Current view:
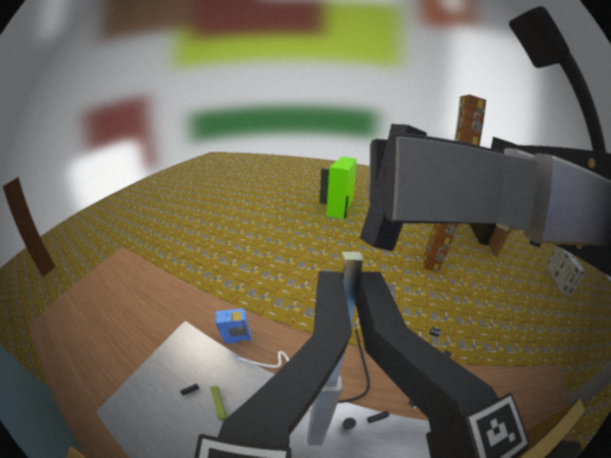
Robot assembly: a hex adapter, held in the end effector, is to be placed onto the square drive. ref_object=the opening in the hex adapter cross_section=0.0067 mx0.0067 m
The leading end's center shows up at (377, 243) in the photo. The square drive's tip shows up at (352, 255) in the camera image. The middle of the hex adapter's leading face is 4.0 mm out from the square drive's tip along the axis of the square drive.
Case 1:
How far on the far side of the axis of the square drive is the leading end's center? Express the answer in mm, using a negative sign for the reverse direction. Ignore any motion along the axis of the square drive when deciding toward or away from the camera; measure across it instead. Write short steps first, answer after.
Leading end at (377, 243), square drive at (352, 255)
Gap along the axis ≈ 4.0 mm
Pushed straight on, it lands at (375, 254)
Its miss has a component of 4.7 px farther from the camera
Scale that way ≈ 1.14 px/mm
Offset = 4.7 / 1.14 = 4.1 mm
Answer: 4.1

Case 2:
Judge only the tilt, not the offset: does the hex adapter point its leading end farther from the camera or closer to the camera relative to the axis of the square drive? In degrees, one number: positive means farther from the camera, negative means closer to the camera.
-4

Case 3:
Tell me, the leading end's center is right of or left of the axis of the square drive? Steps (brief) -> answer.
Leading end at (377, 243), square drive at (352, 255)
Gap along the axis ≈ 4.0 mm
Pushed straight on, it lands at (375, 254)
Its miss has a component of 22.8 px right
Scale that way ≈ 2.92 px/mm
Offset = 22.8 / 2.92 = 7.8 mm
Answer: Right

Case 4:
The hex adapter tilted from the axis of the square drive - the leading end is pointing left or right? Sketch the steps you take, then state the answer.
Leading end at (377, 243)
30 mm back along its center line: (403, 157)
If it were straight, that would be at (387, 153)
The difference has a component of 16.9 px right
At about 3.07 px/mm, that's 16.9 / 3.07 = 5.5 mm
Its tail end leans asin(5.5 / 30) = 11° that way, so its leading end points left
Answer: Left

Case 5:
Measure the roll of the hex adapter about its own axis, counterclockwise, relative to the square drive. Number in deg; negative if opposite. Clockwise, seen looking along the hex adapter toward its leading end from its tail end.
-3
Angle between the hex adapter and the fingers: 76°
